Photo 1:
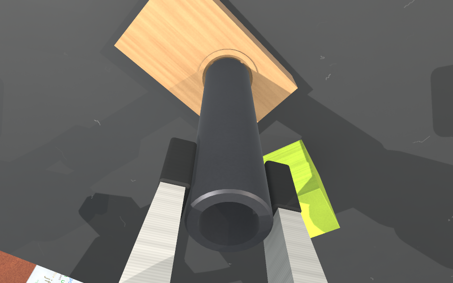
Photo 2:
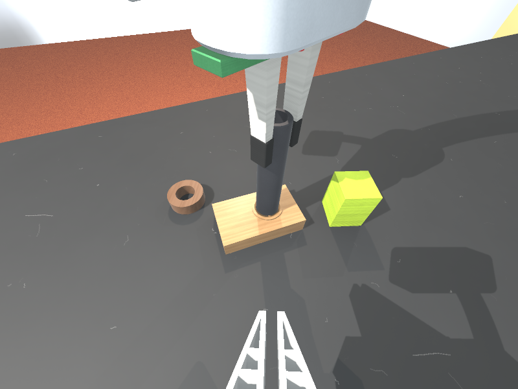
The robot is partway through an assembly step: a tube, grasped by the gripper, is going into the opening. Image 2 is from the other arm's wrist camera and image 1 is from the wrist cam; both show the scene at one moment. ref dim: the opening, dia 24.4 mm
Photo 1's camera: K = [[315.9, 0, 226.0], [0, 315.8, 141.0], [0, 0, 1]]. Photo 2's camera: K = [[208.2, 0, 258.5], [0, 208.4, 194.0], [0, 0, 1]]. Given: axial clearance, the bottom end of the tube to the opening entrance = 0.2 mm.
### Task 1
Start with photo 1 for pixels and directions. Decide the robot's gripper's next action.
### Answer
It's lined up and straight, so guide it straight in.
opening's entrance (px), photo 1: [227, 79]
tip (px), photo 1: [227, 79]
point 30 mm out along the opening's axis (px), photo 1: [227, 103]
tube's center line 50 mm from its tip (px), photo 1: [227, 124]
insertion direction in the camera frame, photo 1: [0.00, -0.54, 0.84]
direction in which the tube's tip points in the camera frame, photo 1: [0.00, -0.54, 0.84]
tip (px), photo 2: [267, 206]
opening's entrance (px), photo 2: [267, 206]
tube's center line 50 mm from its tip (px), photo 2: [270, 173]
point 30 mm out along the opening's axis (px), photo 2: [268, 188]
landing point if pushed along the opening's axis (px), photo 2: [267, 206]
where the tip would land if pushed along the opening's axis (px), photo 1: [227, 79]
